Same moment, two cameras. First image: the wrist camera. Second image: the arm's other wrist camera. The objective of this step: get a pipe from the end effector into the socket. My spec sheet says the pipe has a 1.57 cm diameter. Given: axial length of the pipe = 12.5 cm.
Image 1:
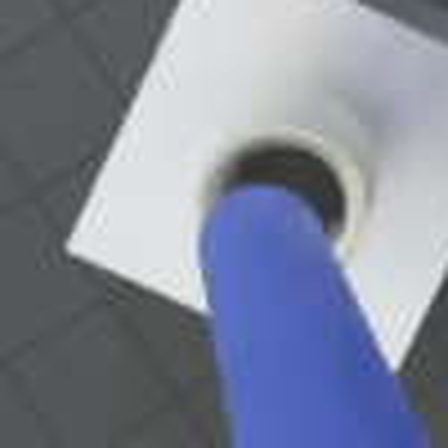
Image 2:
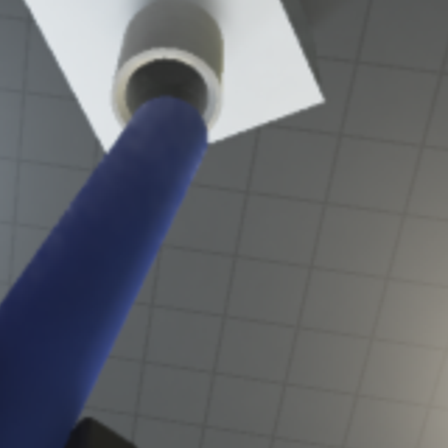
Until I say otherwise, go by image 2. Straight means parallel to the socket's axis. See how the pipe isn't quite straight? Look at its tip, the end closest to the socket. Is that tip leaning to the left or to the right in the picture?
Right
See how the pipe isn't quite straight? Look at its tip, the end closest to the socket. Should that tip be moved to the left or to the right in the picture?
Left
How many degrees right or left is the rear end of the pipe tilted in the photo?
9° left.
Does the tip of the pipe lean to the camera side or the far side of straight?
It leans to the far side, by 7°.
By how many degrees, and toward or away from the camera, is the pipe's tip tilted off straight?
7 degrees, away from the camera.
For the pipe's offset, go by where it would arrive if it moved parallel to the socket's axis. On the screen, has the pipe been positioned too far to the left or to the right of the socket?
It has been positioned too far to the right.
